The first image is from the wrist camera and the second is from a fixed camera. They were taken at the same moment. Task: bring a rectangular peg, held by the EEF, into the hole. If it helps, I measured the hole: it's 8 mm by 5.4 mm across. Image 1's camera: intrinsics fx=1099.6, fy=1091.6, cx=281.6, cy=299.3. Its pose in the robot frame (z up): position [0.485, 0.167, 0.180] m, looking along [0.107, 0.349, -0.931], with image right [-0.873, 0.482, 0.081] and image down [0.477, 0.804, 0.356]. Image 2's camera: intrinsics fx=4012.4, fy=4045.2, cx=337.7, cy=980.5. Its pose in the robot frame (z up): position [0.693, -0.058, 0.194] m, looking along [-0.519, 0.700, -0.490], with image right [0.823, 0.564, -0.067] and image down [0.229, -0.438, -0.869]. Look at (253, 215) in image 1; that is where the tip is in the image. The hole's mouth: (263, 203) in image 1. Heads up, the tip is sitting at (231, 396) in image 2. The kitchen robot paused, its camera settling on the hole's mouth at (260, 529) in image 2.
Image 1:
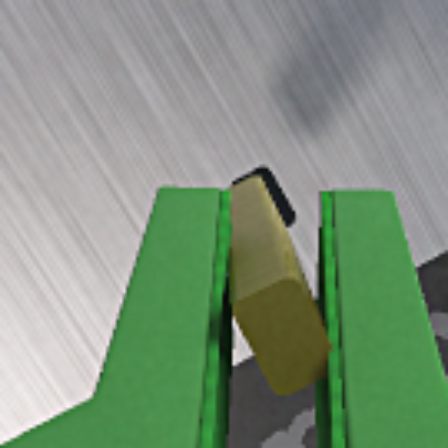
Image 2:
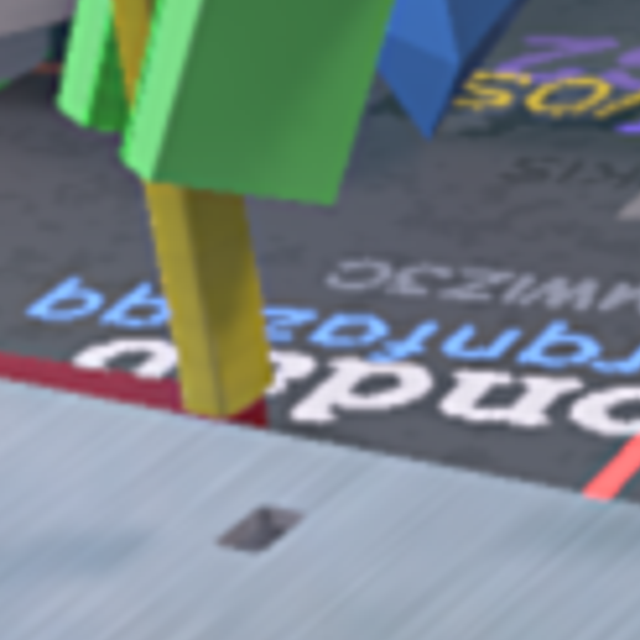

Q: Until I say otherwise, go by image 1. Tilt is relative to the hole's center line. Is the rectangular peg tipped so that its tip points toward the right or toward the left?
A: Its tip points toward the left.

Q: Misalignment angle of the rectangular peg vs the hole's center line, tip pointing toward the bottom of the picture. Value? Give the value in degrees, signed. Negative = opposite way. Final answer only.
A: +1

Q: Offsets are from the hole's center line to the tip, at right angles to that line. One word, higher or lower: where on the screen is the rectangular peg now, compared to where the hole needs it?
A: higher

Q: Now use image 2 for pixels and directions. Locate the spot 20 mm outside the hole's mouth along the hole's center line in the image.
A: (229, 318)

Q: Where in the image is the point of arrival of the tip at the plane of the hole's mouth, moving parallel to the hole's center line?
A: (252, 539)

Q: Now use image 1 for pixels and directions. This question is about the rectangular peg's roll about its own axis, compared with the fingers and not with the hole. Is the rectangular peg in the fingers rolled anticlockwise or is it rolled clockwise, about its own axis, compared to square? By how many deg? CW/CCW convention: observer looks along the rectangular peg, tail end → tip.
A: Anticlockwise, 27°

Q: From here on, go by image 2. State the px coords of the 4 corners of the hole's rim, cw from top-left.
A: (209, 544), (261, 503), (311, 513), (259, 555)

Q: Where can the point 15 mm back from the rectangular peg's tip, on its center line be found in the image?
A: (201, 231)

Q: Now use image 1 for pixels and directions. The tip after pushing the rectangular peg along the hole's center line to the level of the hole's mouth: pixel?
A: (252, 191)

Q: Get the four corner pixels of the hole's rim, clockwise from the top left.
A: (226, 185), (266, 162), (299, 221), (260, 242)

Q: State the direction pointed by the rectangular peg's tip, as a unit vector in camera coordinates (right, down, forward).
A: [-0.07, -0.27, 0.96]

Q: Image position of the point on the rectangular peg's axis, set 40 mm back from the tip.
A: (282, 324)
